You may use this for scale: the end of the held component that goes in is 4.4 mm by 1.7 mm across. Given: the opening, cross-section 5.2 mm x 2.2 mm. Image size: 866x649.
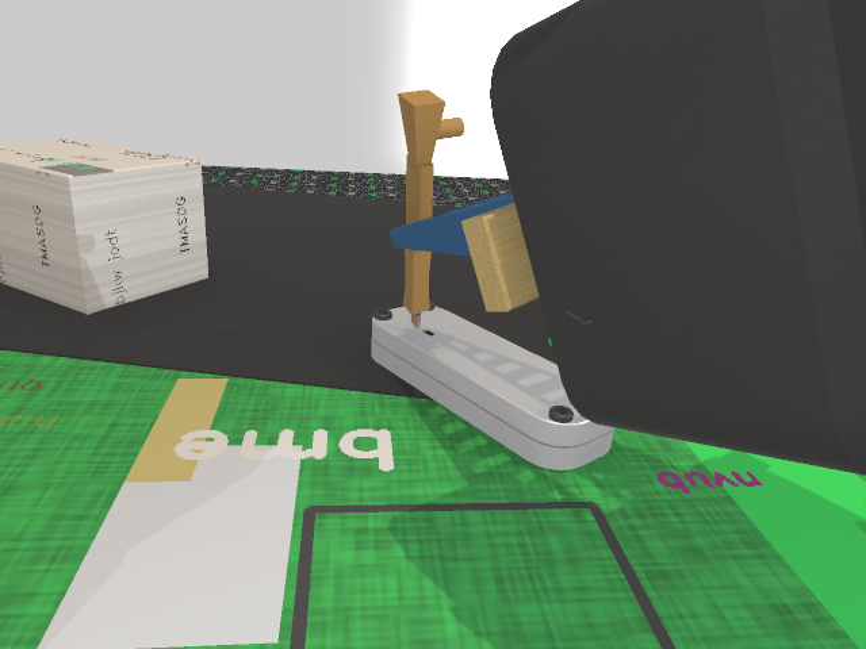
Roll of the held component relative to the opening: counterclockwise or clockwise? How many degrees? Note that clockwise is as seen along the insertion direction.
Hard to tell from this view: probably between 32 deg clockwise and 17 deg counterclockwise. A closer look or another angle would help.
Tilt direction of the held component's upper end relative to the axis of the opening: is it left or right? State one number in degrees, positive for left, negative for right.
1
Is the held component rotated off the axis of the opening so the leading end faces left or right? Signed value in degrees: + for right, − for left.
1
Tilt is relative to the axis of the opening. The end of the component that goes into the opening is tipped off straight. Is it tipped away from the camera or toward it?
away
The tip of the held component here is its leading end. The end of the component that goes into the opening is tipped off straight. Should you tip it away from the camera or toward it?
toward
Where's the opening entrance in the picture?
[429, 332]
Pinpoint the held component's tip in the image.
[415, 324]
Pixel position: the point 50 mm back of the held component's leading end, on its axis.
[419, 188]
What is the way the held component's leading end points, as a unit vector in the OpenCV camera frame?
[-0.03, 0.79, 0.61]
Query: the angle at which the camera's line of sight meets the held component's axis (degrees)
53 deg
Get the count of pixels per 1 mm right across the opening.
2.9
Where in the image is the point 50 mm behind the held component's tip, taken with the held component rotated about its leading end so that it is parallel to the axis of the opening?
[424, 175]
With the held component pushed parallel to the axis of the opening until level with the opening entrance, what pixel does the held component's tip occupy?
[415, 331]
